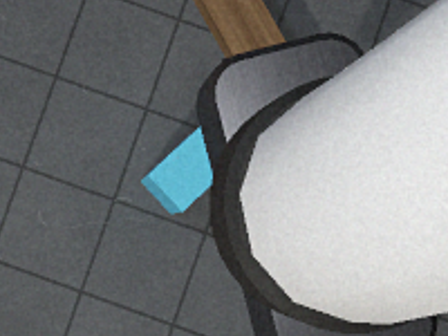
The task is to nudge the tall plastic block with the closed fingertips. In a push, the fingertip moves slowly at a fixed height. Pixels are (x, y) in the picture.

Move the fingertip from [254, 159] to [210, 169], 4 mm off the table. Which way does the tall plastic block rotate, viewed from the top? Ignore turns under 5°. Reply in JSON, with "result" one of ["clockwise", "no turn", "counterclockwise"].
{"result": "no turn"}
